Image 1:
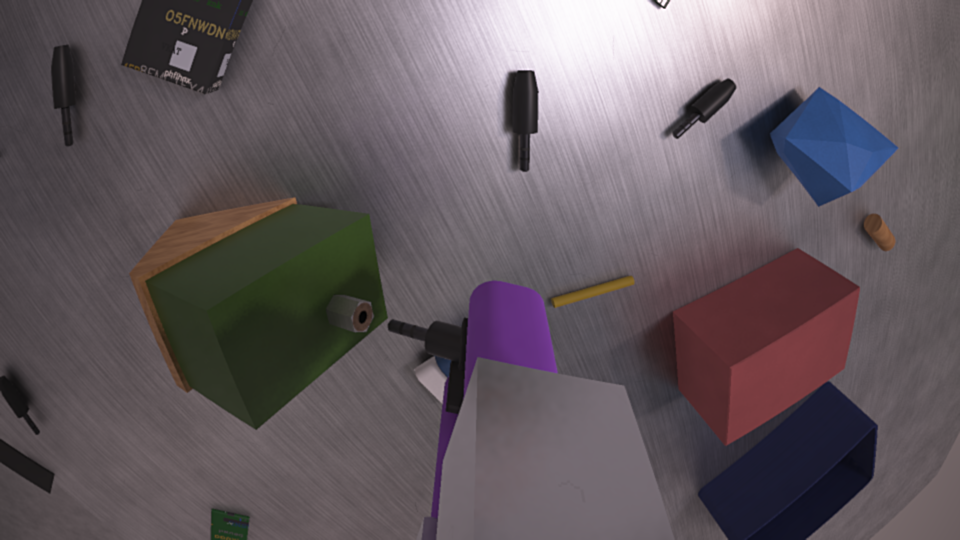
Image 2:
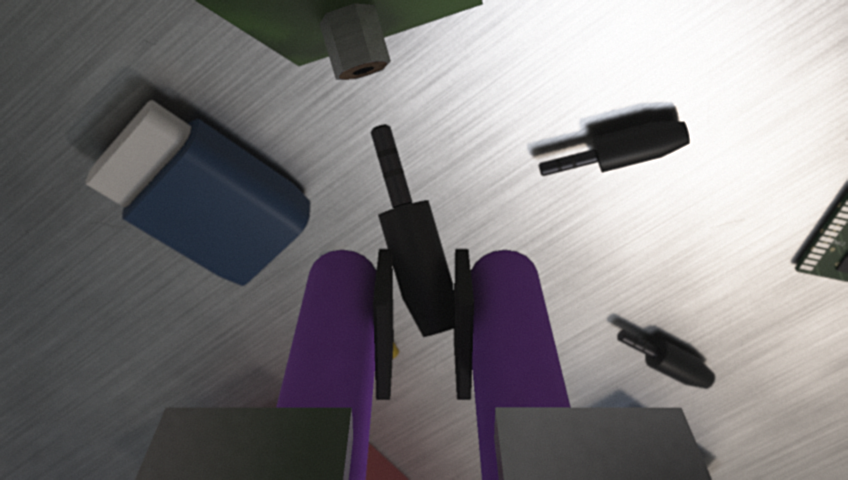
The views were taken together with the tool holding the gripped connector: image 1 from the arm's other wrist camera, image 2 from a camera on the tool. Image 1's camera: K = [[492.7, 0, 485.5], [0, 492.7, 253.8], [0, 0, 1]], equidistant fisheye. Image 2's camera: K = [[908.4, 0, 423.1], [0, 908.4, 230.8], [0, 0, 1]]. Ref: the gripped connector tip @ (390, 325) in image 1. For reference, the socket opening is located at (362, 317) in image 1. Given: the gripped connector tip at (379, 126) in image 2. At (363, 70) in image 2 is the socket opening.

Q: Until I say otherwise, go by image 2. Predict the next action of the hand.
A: It's lined up and straight, so guide it straight in.

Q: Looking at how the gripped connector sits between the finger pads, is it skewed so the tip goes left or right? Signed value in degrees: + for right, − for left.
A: -16
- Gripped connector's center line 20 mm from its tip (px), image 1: (454, 342)
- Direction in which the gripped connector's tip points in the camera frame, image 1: [-0.89, -0.15, 0.44]
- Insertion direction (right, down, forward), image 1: [-0.89, -0.15, 0.44]
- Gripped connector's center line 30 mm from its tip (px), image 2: (430, 301)
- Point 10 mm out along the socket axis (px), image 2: (379, 128)
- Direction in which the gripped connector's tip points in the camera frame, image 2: [-0.28, -0.96, 0.06]
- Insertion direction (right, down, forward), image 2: [-0.28, -0.96, 0.06]
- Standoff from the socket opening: 9.7 mm
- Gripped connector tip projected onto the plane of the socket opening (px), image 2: (363, 70)
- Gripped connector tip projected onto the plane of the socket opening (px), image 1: (362, 317)
